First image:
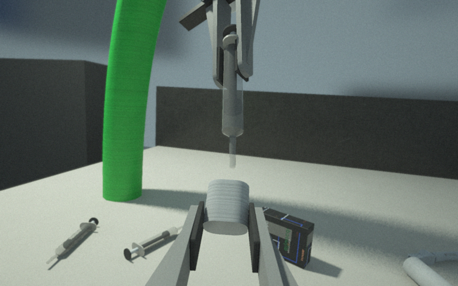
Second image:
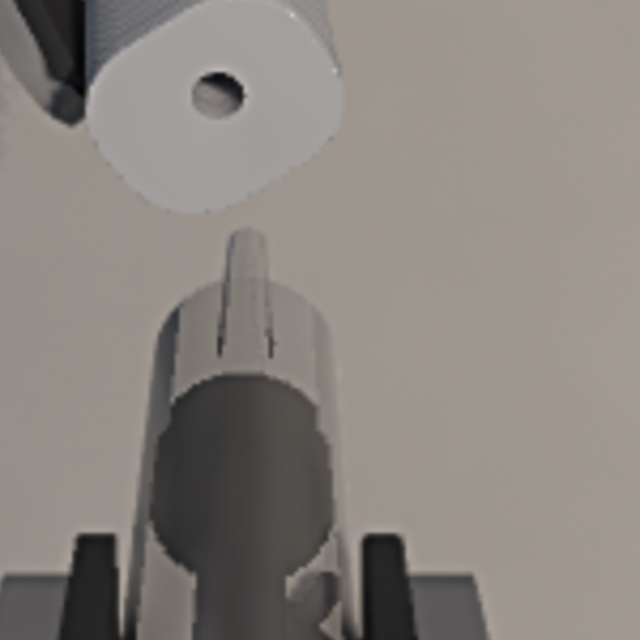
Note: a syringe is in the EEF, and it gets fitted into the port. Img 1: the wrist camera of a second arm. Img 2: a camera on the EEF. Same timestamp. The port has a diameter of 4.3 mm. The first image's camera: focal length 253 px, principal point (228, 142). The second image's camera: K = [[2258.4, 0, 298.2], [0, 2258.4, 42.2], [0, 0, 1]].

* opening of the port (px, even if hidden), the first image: (227, 187)
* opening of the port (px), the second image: (217, 95)
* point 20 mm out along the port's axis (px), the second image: (232, 232)
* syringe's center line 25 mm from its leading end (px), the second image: (244, 384)

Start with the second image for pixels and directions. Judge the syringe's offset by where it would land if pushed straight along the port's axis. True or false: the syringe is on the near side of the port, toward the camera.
False

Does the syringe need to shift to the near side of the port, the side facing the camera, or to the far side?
near
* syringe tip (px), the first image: (232, 167)
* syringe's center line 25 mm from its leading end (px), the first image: (232, 126)
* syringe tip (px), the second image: (247, 246)

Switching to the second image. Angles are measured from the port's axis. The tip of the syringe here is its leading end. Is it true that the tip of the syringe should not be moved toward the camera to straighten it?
No
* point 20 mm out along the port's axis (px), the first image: (230, 153)
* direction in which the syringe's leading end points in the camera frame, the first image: [-0.01, 0.91, -0.42]

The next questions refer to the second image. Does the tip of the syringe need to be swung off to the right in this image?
No.
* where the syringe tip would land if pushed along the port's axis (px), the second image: (236, 147)
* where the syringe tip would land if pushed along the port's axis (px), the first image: (230, 192)

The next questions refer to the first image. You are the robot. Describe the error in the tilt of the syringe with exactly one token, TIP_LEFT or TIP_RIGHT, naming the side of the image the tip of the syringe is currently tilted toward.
TIP_RIGHT

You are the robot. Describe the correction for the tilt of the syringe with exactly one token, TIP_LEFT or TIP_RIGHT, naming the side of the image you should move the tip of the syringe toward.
TIP_LEFT
